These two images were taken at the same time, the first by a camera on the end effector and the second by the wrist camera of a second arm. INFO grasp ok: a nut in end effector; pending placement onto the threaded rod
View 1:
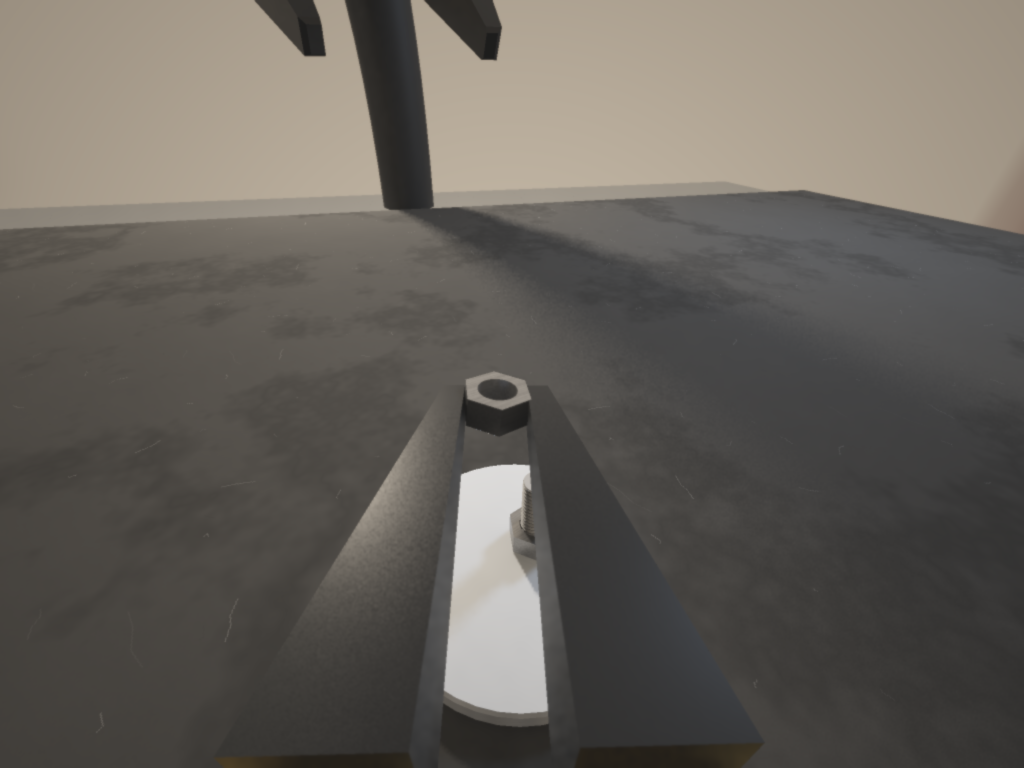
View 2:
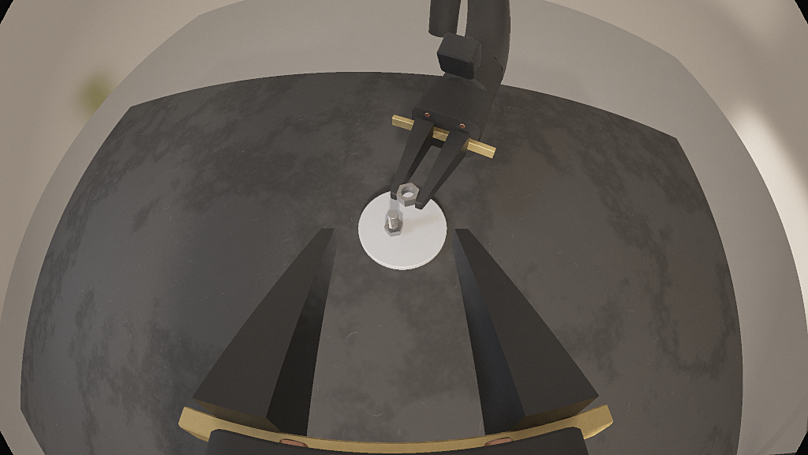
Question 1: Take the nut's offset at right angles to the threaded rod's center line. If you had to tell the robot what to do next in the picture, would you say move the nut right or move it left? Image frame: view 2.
I'd say move it left.

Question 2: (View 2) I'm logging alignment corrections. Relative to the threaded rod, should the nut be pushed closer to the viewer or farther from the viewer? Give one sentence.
It should be pushed farther from the viewer.

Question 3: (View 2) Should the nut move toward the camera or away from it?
away

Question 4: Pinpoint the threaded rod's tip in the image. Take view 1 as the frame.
[538, 481]

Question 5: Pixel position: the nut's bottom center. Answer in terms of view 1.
[495, 416]

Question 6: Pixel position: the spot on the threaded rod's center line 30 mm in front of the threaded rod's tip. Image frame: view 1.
[545, 405]

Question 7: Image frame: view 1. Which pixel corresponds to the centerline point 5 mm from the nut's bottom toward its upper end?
[496, 400]

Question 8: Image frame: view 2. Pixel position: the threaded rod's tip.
[392, 213]

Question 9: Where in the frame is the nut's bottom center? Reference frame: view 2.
[408, 197]

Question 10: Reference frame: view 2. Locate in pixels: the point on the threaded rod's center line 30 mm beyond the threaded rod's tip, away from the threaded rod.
[391, 194]

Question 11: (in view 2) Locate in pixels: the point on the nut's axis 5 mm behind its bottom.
[408, 194]

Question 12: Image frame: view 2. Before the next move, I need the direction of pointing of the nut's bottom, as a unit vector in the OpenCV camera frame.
[0.10, 0.46, 0.88]

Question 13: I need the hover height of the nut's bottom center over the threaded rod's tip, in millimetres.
29.3

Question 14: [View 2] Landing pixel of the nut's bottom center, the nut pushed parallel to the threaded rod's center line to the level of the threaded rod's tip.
[408, 216]

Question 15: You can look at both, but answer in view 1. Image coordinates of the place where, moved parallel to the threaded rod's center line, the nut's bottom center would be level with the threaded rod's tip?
[494, 490]
